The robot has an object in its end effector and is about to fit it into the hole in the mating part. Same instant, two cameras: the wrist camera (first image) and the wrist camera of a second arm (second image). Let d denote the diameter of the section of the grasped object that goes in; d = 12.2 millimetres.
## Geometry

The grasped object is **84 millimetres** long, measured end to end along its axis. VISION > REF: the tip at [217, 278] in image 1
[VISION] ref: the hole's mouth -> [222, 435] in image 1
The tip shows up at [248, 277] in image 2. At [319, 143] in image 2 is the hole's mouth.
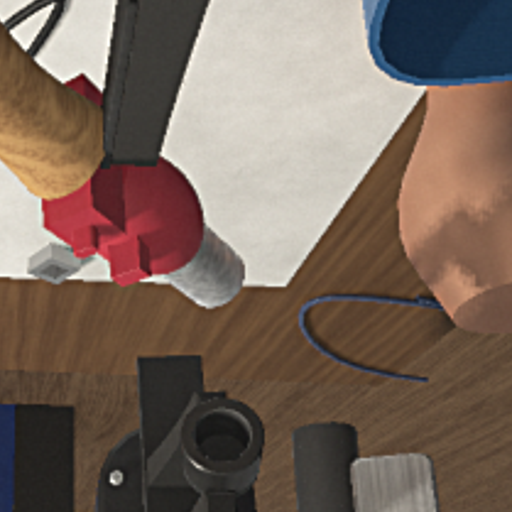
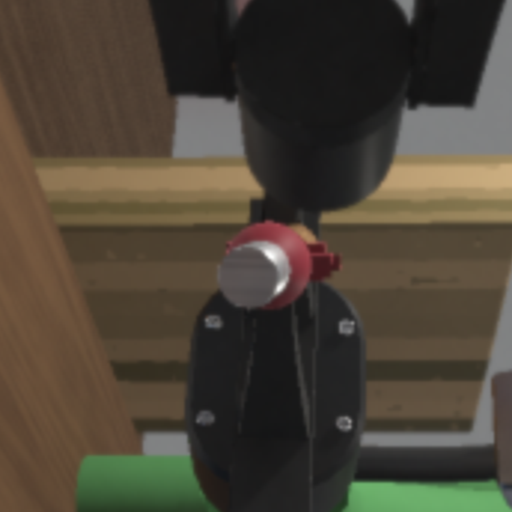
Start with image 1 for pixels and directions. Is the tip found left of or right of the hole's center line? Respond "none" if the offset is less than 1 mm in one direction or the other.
Left
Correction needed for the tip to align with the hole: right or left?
Right
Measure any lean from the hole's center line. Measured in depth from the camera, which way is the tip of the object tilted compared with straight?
Away from the camera
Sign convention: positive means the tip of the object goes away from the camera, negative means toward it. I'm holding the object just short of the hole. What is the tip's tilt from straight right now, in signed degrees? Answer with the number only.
7
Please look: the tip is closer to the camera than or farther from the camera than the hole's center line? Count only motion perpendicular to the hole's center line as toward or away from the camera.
Farther
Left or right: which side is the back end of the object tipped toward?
Left
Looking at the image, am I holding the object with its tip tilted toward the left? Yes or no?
No
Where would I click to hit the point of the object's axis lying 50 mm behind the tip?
[81, 164]
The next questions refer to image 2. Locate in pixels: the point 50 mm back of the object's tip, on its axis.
[276, 260]
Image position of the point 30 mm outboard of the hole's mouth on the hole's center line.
[316, 227]
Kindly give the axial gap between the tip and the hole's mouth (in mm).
57 mm
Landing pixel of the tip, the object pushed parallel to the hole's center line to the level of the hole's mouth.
[227, 135]
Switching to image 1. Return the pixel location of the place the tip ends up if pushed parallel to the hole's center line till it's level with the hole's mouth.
[215, 389]
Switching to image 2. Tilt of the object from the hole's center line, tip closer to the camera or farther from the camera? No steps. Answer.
Closer
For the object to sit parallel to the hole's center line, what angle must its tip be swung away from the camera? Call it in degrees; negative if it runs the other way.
+24
